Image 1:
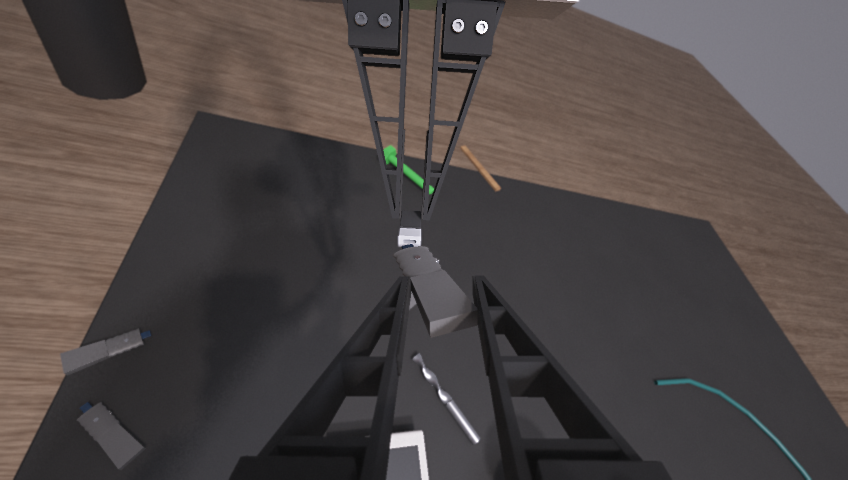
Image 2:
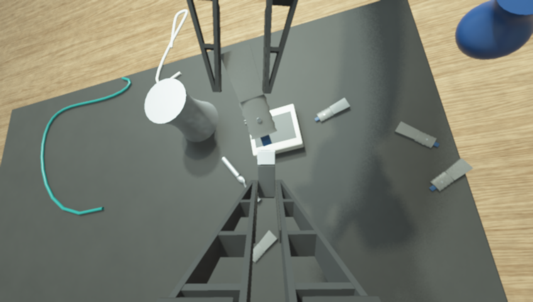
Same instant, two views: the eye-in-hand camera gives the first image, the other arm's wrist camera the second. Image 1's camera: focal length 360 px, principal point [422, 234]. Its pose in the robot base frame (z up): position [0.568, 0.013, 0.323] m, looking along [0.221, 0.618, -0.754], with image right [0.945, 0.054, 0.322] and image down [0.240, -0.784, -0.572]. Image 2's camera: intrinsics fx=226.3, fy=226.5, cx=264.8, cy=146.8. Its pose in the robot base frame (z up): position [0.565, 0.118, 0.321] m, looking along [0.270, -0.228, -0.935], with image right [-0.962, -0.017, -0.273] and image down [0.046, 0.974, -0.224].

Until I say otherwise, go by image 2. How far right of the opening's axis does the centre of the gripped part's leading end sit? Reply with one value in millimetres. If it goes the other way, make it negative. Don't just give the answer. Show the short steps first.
Tip at [267, 145], opening at [266, 150]
Gap along the axis ≈ 2.6 mm
Pushed straight in, it lands at [267, 150]
Its miss has a component of 1.7 px right
Scale that way ≈ 2.05 px/mm
Offset = 1.7 / 2.05 = 0.8 mm
Answer: 0.8
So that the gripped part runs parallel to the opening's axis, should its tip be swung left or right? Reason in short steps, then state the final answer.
Tip at [267, 145]
30 mm back along its center line: [246, 84]
If it were straight, that would be at [267, 81]
The difference has a component of 20.3 px left
At about 2.17 px/mm, that's 20.3 / 2.17 = 9.4 mm
Its back end leans asin(9.4 / 30) = 18° that way, so its tip points right
Answer: left
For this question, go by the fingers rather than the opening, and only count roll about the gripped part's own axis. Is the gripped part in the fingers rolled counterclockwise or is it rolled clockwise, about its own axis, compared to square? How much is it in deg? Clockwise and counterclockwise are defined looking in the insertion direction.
0°
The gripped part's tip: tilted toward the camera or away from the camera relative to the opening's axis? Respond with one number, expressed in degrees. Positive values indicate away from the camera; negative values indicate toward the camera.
3
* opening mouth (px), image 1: [409, 241]
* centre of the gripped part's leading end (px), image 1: [407, 245]
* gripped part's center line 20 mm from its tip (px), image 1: [424, 273]
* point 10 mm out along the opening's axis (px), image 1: [408, 255]
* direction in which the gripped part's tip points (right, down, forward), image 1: [-0.31, -0.43, 0.85]
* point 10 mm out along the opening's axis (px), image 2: [265, 130]
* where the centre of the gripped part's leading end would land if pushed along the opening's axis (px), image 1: [407, 242]
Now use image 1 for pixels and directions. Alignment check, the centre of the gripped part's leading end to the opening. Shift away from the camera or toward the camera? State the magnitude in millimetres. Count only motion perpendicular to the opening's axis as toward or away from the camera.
0.4 mm toward
